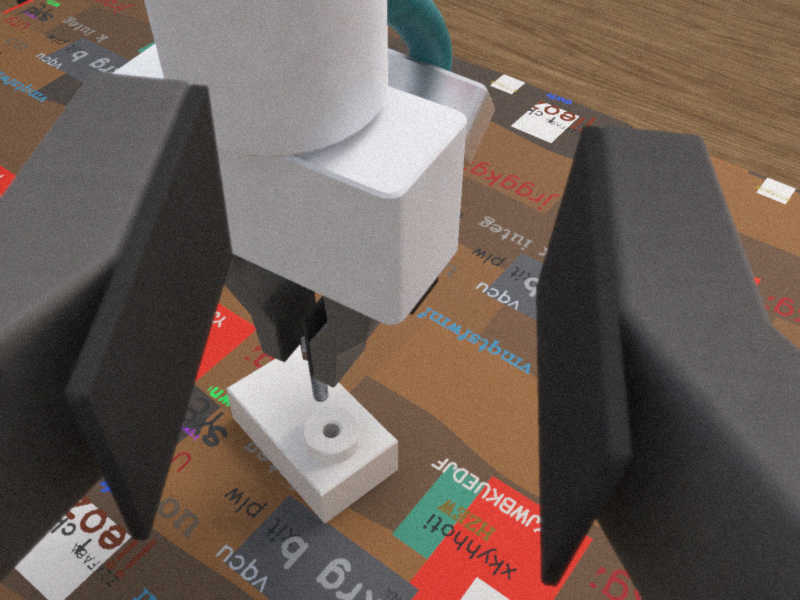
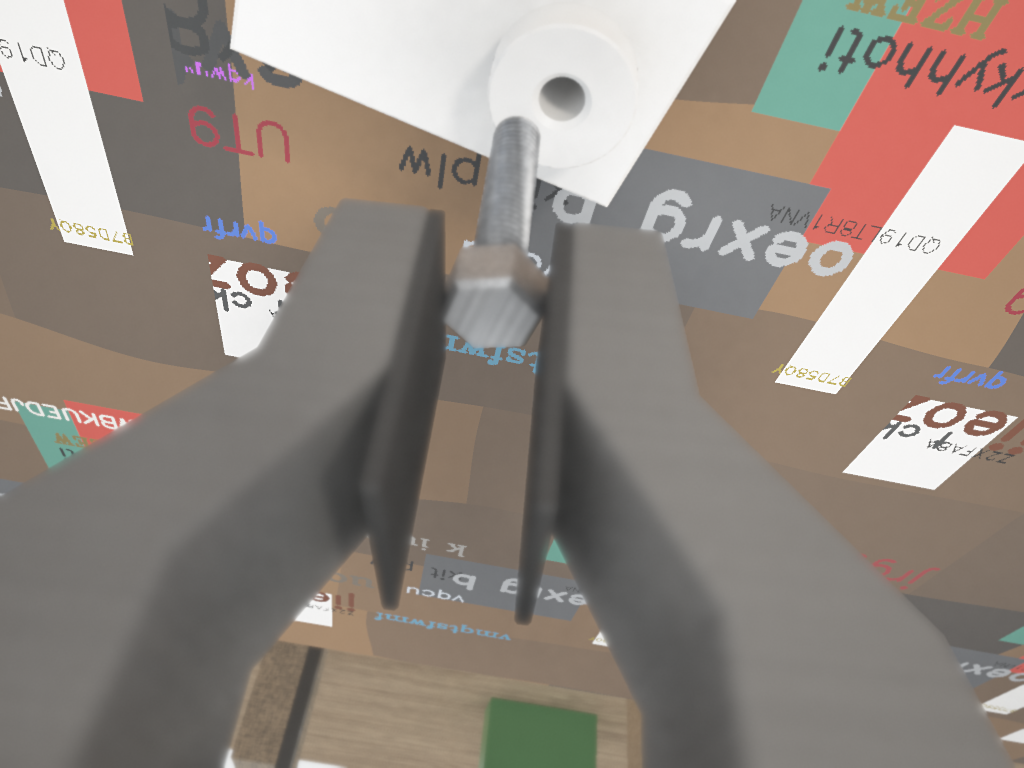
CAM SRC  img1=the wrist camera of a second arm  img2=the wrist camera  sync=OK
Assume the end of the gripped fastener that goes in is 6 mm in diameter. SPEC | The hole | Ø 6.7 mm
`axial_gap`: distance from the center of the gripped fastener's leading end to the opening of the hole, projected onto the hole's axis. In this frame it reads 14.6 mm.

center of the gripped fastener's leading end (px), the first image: (320, 395)
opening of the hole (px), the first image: (330, 429)
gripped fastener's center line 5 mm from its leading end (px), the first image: (319, 388)
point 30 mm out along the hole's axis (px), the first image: (326, 380)
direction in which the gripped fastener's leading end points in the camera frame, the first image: [0.00, 0.66, 0.75]
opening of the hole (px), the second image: (561, 102)
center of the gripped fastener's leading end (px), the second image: (517, 136)
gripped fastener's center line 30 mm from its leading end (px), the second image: (493, 301)
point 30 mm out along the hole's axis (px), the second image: (548, 229)
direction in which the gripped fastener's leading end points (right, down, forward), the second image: [0.09, -0.77, 0.63]
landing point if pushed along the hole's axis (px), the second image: (526, 82)
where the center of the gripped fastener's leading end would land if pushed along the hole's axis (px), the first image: (323, 418)

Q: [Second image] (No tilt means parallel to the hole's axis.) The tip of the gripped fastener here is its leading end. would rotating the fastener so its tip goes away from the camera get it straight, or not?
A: yes

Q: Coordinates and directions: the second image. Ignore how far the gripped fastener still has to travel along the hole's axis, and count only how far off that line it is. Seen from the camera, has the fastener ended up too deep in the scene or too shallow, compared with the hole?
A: Too shallow

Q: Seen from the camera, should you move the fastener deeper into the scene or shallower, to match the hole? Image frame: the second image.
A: Deeper

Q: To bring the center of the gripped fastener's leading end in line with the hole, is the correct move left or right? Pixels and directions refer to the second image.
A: right

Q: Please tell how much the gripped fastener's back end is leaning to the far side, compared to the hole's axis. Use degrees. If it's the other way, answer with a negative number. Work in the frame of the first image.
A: -2

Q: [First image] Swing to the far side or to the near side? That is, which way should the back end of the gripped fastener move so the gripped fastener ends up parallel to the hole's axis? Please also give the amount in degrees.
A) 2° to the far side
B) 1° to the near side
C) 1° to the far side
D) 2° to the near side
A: A
